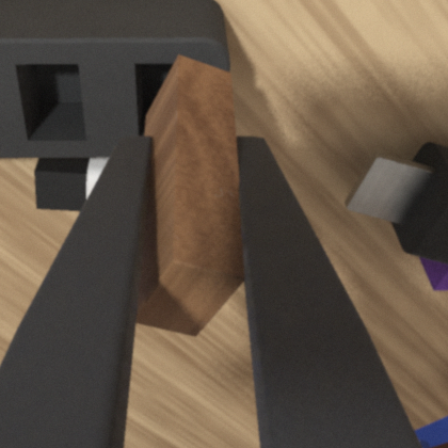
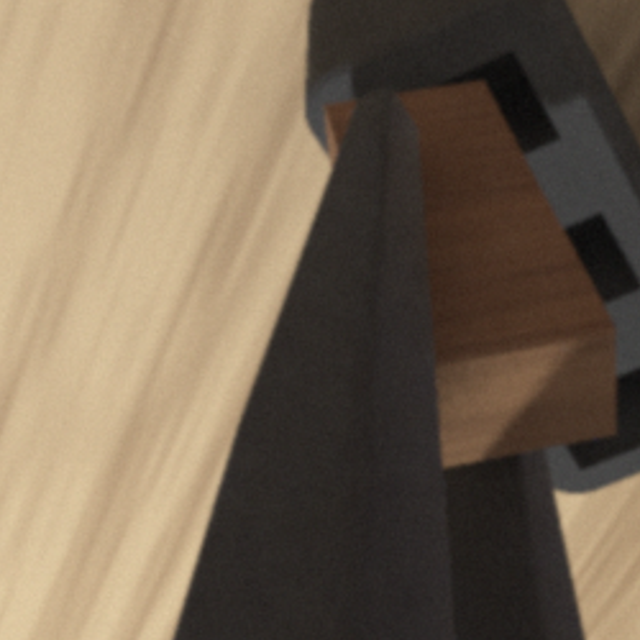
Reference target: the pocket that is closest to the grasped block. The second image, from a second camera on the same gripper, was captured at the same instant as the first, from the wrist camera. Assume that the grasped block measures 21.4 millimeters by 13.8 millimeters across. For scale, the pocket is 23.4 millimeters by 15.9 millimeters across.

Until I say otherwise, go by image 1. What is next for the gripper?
Swing the grasped block's tail end 10 deg nearer to the camera, pivoting on its tip. Twist it 24 deg anticlockwise, as seen from its tail end. Move the grasped block 5 mm to the left and 6 mm further from the camera. Then guide it straight in.
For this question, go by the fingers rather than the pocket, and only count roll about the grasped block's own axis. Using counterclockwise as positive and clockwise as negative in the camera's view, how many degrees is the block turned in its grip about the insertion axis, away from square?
-24°
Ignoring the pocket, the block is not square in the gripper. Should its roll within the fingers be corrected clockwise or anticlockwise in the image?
Anticlockwise
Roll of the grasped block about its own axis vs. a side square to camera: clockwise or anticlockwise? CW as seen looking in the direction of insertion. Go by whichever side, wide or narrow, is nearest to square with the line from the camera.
Clockwise
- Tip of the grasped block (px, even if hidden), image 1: (187, 93)
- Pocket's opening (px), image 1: (167, 103)
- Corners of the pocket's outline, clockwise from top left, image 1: (134, 63), (197, 63), (197, 139), (138, 140)
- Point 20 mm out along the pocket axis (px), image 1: (165, 147)
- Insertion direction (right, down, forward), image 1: [-0.01, -0.51, 0.86]
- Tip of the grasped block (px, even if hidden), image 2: (407, 137)
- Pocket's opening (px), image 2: (460, 130)
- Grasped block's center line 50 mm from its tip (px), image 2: (497, 356)
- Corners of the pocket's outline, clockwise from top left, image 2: (358, 121), (513, 50), (561, 138), (411, 205)
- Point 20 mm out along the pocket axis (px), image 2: (470, 213)
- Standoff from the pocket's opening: 5 mm
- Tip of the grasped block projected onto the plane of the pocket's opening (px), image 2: (406, 117)
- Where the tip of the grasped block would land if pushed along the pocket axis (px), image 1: (187, 84)
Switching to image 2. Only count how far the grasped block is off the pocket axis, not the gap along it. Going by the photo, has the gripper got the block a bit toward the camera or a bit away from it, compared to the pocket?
A bit toward the camera, 3 mm.
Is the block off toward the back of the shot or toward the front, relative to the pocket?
Toward the front
